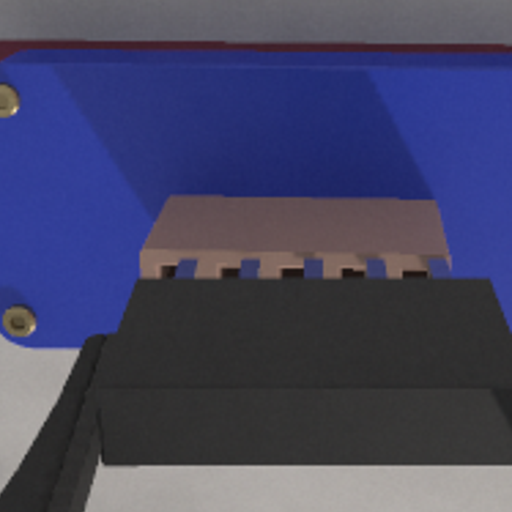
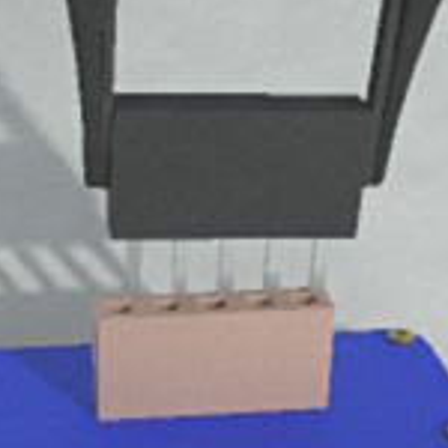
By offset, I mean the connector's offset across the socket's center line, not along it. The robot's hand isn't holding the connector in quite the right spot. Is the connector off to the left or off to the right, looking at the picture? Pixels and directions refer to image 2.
It's off to the right.
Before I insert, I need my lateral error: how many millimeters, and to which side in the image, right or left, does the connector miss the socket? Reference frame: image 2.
2 mm, right
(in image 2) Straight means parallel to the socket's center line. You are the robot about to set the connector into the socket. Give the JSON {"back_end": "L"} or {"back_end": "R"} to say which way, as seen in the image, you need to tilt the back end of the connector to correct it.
{"back_end": "L"}
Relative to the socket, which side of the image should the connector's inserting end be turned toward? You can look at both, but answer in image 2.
Right
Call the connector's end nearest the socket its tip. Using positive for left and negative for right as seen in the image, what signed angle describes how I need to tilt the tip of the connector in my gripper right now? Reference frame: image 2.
-2.6°
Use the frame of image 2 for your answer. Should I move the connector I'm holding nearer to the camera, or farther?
I should move it nearer.
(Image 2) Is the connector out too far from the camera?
Yes
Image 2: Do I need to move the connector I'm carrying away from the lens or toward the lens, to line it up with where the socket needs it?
I need to move it toward the lens.
